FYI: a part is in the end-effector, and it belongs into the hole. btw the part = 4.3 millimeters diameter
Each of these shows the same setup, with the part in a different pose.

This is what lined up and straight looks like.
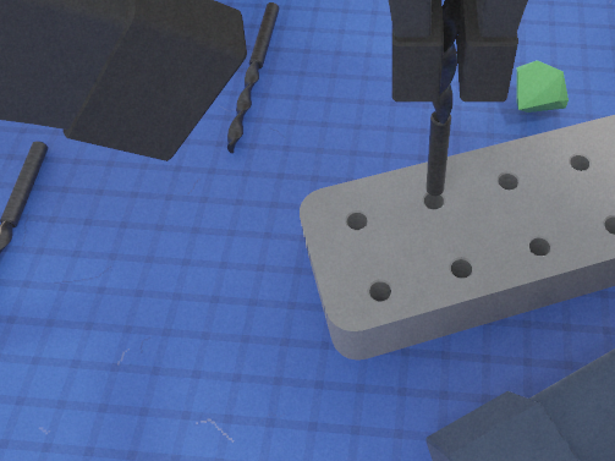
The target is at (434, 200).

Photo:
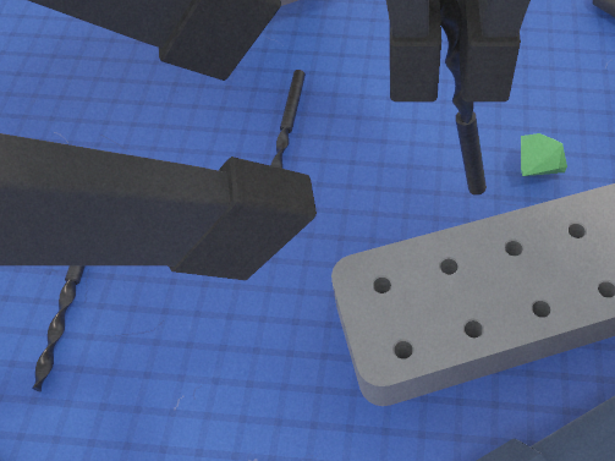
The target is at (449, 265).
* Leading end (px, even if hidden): (477, 188)
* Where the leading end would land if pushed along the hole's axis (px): (464, 258)
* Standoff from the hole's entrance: 36 mm

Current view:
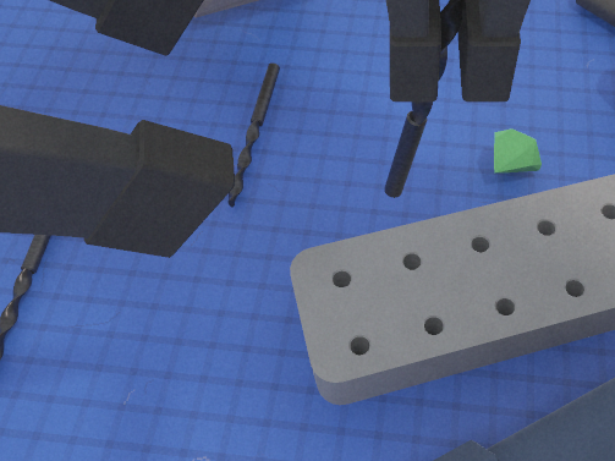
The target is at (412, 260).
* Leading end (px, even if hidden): (392, 191)
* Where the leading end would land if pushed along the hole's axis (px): (393, 252)
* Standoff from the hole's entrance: 29 mm

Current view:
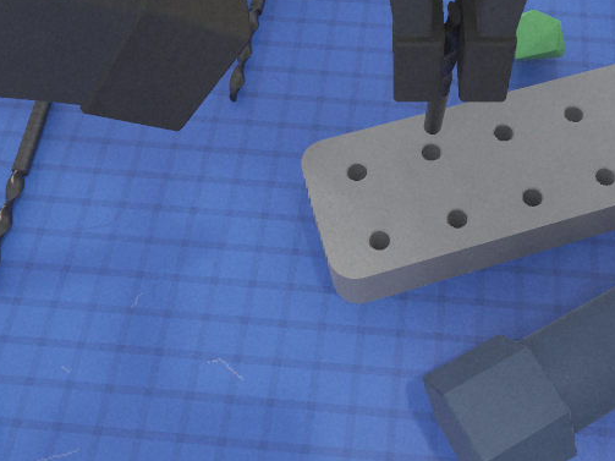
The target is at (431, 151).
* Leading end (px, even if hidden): (432, 126)
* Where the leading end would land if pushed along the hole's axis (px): (431, 139)
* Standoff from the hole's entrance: 6 mm

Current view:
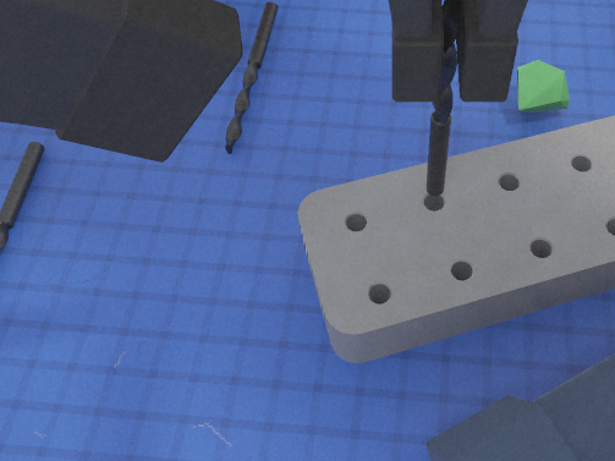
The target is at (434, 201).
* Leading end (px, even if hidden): (435, 189)
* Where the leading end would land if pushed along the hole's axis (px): (434, 197)
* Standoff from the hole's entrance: 3 mm

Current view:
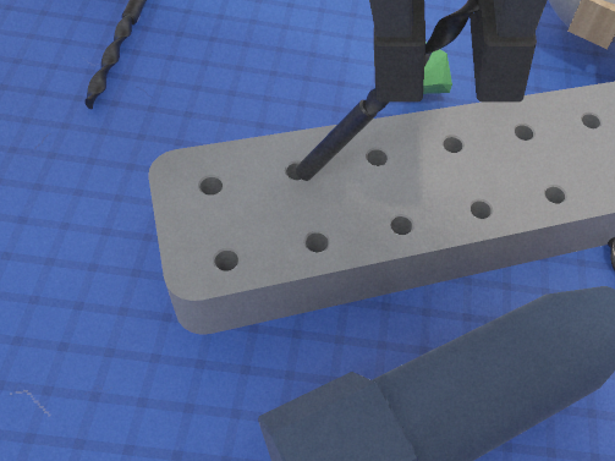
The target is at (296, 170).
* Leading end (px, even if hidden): (303, 173)
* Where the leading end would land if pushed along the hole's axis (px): (302, 179)
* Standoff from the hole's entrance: 2 mm

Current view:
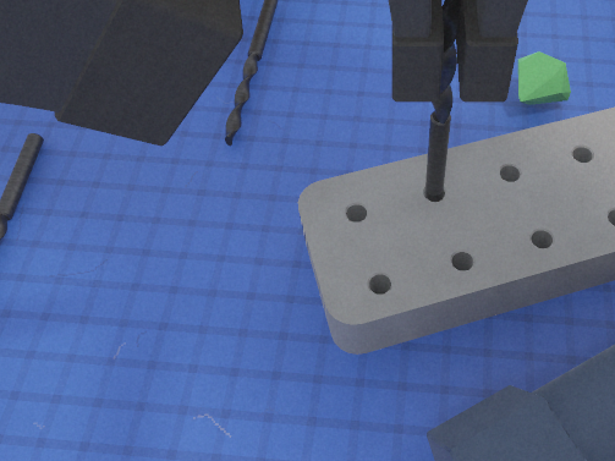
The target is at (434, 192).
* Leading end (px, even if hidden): (434, 189)
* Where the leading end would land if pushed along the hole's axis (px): (434, 192)
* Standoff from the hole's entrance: 2 mm

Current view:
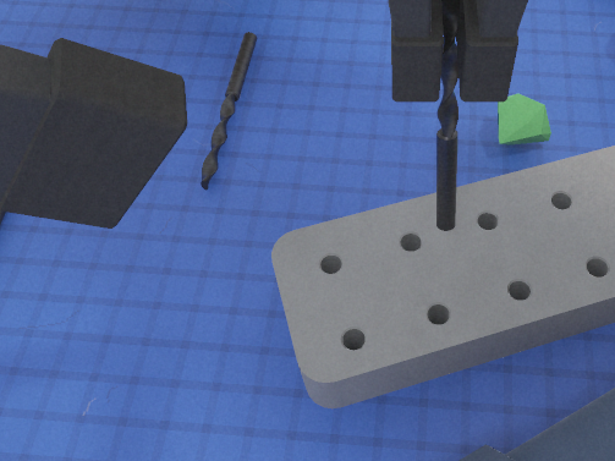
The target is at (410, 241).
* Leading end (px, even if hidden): (445, 225)
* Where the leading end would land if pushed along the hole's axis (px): (444, 240)
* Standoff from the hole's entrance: 7 mm
